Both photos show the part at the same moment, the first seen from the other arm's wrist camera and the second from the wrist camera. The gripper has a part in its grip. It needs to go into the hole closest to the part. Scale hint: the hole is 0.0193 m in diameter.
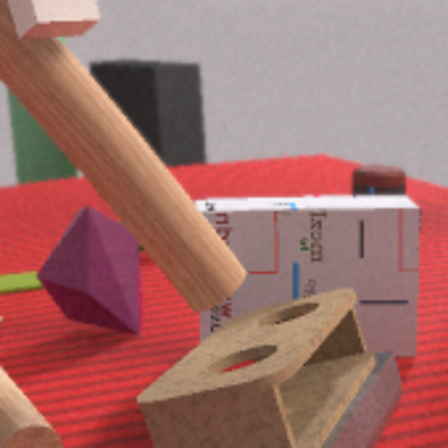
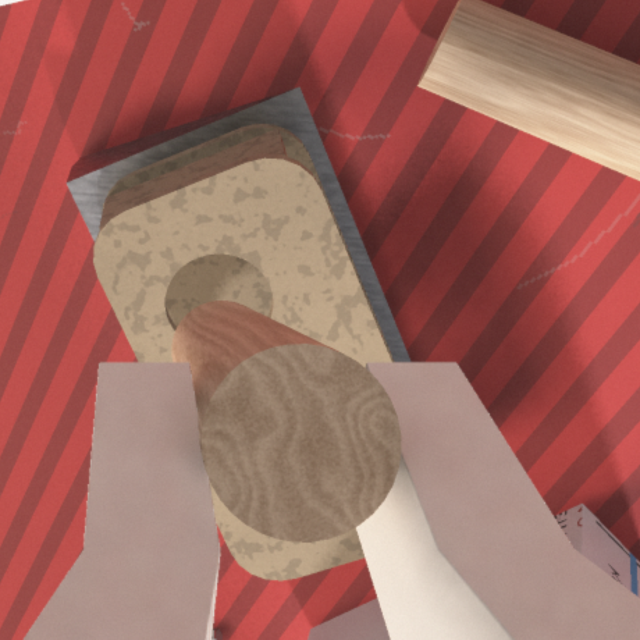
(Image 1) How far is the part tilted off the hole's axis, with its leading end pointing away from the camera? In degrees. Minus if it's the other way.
13
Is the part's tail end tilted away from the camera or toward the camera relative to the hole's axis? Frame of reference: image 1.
toward
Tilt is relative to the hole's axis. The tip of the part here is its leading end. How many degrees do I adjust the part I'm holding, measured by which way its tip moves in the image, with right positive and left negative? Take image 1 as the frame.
-18°
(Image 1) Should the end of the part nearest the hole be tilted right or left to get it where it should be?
left
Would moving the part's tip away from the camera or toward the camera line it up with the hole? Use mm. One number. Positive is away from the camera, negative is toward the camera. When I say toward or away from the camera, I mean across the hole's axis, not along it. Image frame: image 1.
0
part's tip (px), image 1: (218, 289)
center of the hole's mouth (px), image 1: (242, 358)
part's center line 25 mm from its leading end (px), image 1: (158, 212)
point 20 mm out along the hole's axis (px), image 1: (216, 283)
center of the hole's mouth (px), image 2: (218, 303)
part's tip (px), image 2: (222, 350)
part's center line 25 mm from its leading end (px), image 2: (234, 365)
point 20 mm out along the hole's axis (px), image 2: (221, 354)
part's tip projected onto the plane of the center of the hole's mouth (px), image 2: (219, 304)
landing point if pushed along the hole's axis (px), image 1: (242, 358)
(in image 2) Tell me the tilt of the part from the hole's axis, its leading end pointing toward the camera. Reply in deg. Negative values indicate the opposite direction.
-22
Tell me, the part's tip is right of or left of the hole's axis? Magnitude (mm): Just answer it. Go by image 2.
0 mm
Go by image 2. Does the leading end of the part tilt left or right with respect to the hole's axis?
left
